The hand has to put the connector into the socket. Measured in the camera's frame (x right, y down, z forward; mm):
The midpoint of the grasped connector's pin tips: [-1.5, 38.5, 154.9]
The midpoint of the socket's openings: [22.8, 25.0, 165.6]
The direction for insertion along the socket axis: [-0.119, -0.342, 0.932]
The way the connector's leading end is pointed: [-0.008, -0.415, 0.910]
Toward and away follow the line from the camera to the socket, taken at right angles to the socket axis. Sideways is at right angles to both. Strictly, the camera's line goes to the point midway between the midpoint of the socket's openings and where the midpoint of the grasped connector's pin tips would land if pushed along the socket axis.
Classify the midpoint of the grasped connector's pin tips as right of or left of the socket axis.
Left

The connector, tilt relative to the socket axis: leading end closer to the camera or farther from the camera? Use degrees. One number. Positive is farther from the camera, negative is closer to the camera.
-2

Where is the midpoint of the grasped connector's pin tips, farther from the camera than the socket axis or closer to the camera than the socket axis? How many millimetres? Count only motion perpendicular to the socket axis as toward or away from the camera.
Farther, 0.7 mm

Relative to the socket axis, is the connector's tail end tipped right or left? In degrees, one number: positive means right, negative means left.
-7
